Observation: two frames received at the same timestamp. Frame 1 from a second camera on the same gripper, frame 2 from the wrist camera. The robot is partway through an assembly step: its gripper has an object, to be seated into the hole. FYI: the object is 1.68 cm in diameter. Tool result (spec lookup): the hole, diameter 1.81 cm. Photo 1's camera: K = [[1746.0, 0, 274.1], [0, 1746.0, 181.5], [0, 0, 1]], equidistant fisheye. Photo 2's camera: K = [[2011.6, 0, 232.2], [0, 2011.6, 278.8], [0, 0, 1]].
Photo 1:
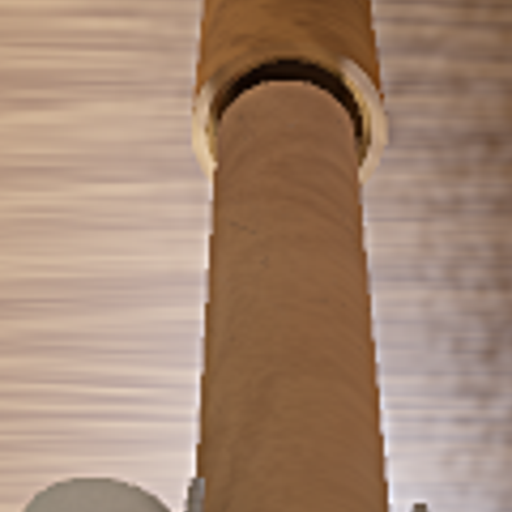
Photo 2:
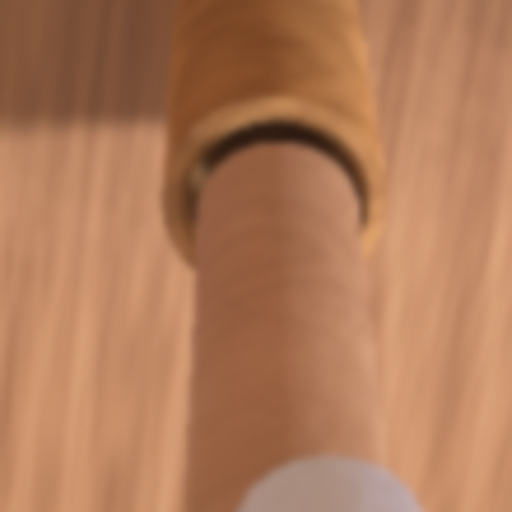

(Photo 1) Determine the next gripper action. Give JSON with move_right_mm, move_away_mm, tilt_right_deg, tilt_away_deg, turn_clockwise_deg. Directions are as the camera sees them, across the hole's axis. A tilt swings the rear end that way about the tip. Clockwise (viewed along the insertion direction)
{"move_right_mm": 0.4, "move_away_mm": -0.4, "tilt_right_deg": 0, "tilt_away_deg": 0, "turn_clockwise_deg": 0}
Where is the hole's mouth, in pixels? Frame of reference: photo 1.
(288, 131)
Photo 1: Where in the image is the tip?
(285, 138)
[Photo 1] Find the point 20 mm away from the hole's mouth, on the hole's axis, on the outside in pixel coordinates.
(290, 210)
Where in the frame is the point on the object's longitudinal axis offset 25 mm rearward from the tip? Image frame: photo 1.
(287, 240)
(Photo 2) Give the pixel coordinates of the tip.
(277, 211)
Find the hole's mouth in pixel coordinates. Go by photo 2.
(274, 202)
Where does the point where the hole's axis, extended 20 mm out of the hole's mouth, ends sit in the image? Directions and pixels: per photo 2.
(278, 292)
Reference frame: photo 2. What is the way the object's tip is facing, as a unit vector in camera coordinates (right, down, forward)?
[0.01, -0.47, 0.88]
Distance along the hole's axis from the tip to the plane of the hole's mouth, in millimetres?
1.2 mm
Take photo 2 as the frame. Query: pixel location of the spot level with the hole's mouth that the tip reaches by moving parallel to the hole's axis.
(277, 206)
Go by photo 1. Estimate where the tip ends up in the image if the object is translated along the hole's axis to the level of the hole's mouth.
(285, 134)
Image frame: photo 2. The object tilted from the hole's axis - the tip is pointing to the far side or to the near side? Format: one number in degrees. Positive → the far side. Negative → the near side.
0.1
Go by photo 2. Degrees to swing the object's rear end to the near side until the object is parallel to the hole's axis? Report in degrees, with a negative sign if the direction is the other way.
-0.1
